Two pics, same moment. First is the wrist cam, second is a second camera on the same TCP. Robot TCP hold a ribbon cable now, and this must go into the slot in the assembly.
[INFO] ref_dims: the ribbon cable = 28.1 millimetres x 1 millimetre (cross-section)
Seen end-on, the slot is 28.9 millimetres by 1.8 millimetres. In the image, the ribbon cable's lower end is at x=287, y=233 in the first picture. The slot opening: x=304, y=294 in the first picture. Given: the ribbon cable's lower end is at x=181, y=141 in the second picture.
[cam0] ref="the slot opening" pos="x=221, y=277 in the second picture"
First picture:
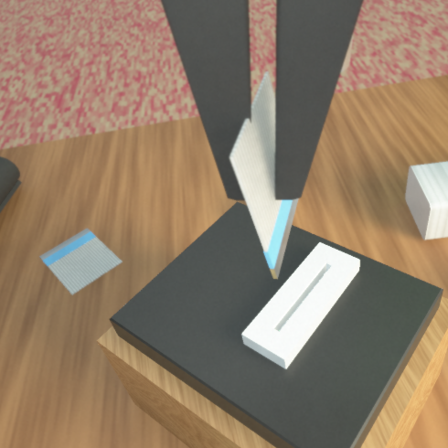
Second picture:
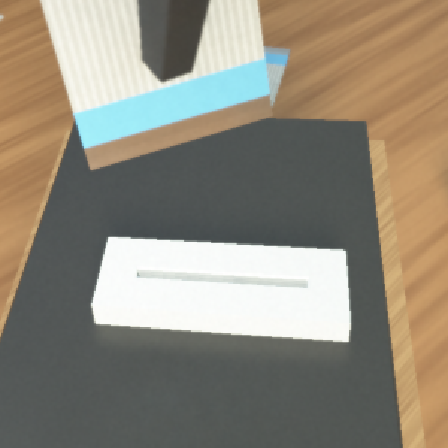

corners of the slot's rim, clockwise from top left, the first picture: x=326, y=262, x=331, y=264, x=278, y=330, x=273, y=327
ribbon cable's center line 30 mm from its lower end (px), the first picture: x=259, y=138
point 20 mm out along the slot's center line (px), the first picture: x=301, y=248
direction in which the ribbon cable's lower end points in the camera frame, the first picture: [0.22, 0.68, 0.70]
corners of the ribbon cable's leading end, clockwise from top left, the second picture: x=90, y=166, x=269, y=113, x=271, y=116, x=91, y=170
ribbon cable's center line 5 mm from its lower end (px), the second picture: x=176, y=113
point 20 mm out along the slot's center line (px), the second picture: x=218, y=193
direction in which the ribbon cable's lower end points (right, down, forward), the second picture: [0.19, 0.83, 0.52]
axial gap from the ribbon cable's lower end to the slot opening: 30 mm
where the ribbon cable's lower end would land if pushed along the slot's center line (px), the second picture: x=191, y=274
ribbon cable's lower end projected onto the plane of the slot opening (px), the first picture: x=294, y=306
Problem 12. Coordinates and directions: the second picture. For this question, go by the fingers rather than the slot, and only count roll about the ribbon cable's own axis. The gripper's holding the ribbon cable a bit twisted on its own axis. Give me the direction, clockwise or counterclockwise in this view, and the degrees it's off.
Clockwise, 14°
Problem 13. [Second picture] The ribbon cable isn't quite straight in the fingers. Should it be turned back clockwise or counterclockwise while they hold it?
It should be turned back counterclockwise, 14 degrees.
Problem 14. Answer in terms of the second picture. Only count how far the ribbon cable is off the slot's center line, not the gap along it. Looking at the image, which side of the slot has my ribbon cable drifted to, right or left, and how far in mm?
Left, 5 mm
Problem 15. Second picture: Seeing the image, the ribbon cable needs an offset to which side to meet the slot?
The right
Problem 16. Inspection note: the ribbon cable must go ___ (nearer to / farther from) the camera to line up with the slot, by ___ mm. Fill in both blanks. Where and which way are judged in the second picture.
Nearer to, 1 mm
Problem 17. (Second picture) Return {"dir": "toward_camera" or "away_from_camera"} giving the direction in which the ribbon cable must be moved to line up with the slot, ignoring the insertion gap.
{"dir": "toward_camera"}
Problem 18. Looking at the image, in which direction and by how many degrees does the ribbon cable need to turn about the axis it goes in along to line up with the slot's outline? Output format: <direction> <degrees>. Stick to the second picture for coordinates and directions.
clockwise 22
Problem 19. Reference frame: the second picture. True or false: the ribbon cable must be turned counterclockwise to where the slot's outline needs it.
False
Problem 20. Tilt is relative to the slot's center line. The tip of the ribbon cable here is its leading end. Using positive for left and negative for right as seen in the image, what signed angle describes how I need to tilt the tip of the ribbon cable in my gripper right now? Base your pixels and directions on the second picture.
6°
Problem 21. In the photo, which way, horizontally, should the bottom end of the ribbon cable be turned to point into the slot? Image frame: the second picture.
Left
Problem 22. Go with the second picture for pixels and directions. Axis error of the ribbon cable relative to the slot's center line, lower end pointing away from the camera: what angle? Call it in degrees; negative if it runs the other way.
-5
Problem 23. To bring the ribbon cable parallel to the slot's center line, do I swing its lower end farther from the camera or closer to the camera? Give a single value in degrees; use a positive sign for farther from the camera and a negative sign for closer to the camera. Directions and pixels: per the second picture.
5
